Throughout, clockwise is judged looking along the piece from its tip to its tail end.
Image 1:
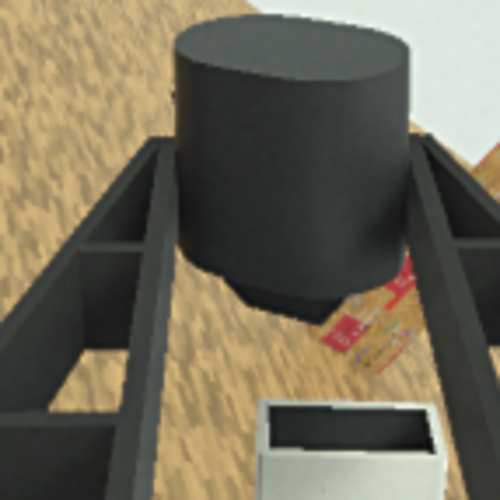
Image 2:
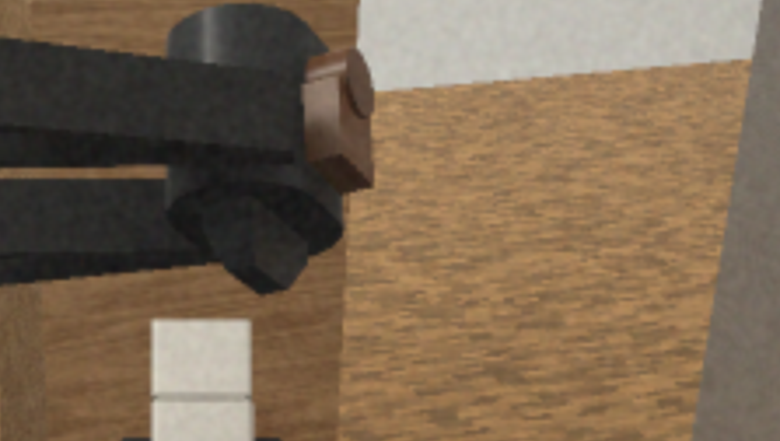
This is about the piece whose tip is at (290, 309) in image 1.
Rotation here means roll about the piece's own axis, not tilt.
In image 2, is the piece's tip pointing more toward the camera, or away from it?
toward
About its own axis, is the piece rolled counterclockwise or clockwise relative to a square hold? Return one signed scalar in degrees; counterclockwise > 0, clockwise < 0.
+29
